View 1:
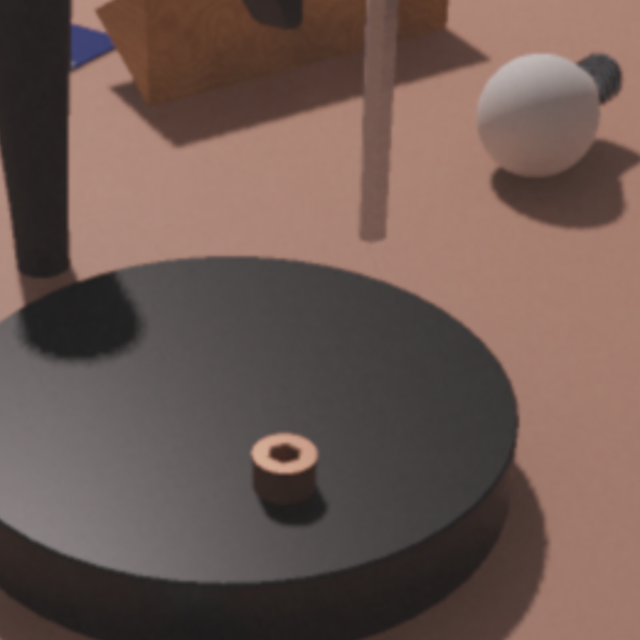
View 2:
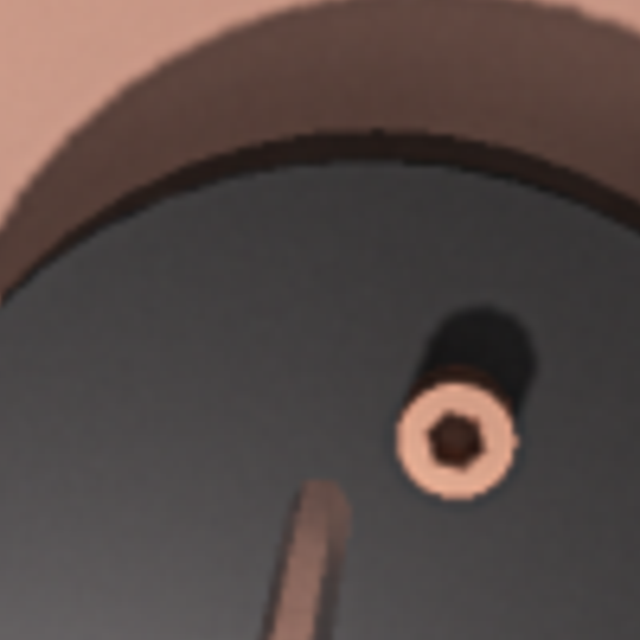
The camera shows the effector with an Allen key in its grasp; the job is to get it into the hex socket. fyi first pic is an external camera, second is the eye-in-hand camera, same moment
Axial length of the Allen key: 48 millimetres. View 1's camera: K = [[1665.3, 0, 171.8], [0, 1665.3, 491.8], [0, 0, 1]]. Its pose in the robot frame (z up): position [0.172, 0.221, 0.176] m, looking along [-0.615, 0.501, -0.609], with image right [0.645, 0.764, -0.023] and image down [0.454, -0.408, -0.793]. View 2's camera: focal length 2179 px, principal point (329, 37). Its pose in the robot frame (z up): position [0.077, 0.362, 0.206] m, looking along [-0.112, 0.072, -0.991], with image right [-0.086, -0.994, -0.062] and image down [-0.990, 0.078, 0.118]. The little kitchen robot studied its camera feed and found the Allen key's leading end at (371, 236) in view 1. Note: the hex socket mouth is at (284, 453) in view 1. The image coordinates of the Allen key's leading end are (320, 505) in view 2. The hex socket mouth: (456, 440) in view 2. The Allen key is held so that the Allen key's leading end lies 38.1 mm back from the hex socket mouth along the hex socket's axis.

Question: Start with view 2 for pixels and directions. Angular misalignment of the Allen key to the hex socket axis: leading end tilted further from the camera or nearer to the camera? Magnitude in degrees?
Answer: 0°

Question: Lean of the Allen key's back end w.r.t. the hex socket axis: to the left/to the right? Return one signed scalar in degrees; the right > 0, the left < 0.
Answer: 0

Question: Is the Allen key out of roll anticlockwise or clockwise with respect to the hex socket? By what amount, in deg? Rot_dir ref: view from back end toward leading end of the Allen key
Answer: Can't tell exactly from this view: probably between 4° anticlockwise and 33° anticlockwise. A closer look or another angle would help.

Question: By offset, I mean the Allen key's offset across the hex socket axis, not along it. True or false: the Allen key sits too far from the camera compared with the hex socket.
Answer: False

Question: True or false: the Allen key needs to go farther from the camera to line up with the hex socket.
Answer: True
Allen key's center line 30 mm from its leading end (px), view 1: (381, 33)
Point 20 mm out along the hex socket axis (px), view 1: (287, 344)
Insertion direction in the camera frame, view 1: [0.02, 0.79, 0.61]
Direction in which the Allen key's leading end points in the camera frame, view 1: [0.03, 0.79, 0.61]
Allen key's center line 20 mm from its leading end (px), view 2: (299, 617)
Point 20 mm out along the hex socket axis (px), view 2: (454, 518)
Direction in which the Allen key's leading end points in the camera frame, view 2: [0.06, -0.13, 0.99]
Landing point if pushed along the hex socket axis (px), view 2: (349, 360)
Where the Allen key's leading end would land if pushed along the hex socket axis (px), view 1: (359, 453)

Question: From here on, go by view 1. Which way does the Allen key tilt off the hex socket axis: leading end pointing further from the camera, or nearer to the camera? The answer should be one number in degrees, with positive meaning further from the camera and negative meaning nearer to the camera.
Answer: 0
